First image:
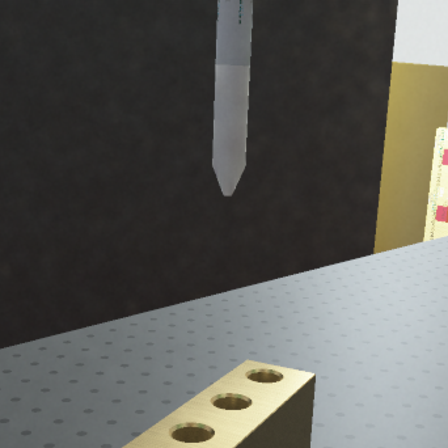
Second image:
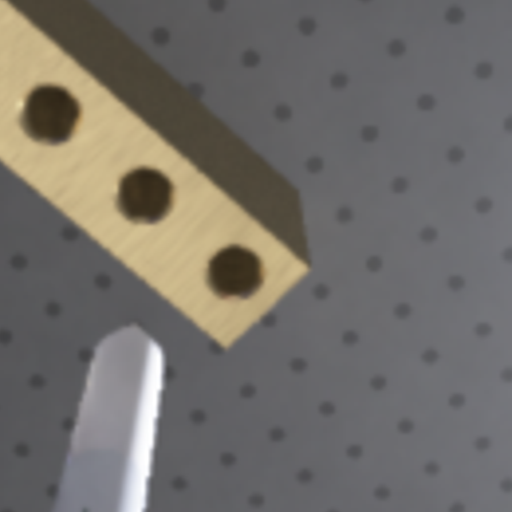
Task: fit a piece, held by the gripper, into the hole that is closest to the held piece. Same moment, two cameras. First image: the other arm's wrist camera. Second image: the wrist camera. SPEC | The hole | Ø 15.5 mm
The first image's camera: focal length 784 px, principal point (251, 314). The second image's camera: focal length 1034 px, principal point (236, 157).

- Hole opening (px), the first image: (231, 401)
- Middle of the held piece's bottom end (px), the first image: (227, 195)
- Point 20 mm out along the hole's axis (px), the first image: (233, 357)
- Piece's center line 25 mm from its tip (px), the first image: (230, 131)
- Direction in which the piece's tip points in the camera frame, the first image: [-0.05, 0.95, 0.29]
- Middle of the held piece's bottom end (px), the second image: (133, 332)
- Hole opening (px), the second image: (144, 195)
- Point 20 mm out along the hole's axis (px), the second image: (137, 222)
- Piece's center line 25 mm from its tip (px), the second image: (120, 399)
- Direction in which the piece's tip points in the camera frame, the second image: [0.00, -0.32, 0.95]
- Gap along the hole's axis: 87 mm
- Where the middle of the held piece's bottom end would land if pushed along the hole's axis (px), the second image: (163, 183)
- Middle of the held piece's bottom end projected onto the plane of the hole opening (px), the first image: (219, 397)
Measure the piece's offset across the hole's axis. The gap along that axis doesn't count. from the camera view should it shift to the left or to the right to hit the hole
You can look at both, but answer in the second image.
to the left
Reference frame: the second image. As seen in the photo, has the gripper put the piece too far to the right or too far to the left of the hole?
It has put it too far to the right.
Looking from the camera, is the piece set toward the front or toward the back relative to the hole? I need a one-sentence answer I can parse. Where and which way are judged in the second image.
It is set toward the front.
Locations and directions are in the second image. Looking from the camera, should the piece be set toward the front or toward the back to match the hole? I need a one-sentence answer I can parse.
It should be set toward the back.
